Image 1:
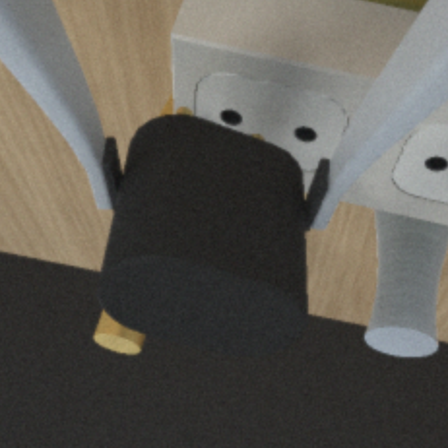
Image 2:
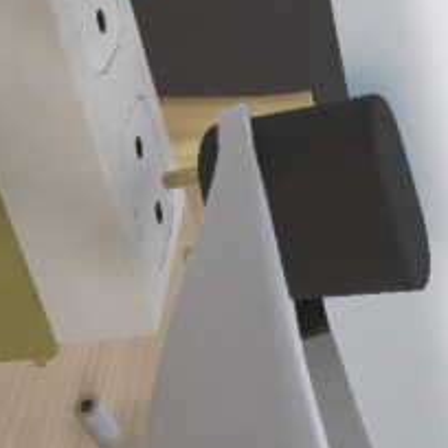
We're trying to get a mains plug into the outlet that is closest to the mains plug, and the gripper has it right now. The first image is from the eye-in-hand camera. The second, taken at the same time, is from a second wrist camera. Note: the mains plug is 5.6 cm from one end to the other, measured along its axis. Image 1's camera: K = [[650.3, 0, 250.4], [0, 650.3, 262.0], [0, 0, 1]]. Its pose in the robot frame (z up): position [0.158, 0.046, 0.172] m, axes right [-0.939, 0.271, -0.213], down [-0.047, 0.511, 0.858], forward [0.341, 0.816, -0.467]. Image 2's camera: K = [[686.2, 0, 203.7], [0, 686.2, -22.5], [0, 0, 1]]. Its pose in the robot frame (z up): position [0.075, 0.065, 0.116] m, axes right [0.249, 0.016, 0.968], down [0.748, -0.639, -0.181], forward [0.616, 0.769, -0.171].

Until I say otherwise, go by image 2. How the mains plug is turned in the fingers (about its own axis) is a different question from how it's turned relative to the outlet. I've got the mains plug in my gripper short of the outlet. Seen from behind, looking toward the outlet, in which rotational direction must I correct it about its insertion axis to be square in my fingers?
Counter-clockwise
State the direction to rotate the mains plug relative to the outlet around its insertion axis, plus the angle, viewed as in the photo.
counterclockwise, 18°
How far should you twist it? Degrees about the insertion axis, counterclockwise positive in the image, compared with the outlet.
+18
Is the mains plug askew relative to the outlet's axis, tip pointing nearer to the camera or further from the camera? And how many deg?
further, 15°
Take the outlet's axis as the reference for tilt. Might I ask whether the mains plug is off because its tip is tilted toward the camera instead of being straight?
No
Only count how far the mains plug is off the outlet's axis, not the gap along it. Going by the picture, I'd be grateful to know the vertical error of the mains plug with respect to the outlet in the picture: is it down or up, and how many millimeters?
Down, 10 mm
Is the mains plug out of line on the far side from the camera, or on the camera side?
On the far side from the camera, 6 mm.
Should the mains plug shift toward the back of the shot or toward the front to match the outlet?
Toward the front
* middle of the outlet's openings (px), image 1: (268, 126)
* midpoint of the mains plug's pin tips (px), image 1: (221, 126)
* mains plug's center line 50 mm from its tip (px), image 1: (206, 287)
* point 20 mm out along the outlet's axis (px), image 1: (251, 190)
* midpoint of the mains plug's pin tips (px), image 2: (175, 218)
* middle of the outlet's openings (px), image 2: (149, 180)
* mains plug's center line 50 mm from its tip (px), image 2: (374, 192)
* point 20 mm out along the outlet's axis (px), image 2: (229, 169)
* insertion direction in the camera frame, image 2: [-0.97, 0.18, 0.17]
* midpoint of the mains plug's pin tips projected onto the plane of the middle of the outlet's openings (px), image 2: (159, 220)
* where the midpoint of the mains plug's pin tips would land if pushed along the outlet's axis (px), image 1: (224, 114)
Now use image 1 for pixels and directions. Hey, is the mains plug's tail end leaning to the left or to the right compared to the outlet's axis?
right
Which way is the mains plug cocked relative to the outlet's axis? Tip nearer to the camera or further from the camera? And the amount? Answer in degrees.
further, 13°
